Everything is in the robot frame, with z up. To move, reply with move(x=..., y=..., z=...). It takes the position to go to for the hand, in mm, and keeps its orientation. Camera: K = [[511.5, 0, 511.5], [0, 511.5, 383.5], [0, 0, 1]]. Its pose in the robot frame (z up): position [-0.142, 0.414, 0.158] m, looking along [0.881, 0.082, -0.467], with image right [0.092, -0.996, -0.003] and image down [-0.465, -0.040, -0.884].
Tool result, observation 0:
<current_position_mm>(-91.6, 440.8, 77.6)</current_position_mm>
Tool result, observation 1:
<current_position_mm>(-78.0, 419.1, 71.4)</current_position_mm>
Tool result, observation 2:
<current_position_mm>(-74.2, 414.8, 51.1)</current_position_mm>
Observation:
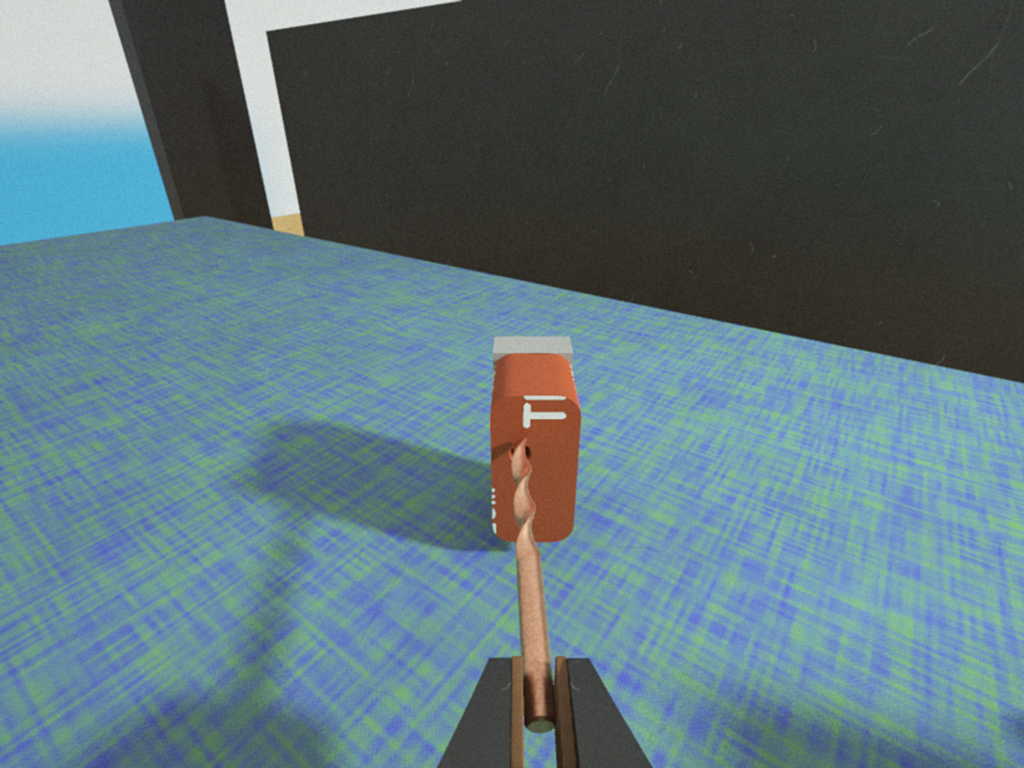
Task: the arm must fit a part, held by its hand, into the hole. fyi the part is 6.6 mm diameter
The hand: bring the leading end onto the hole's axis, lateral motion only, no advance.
move(x=-74.2, y=414.7, z=45.7)
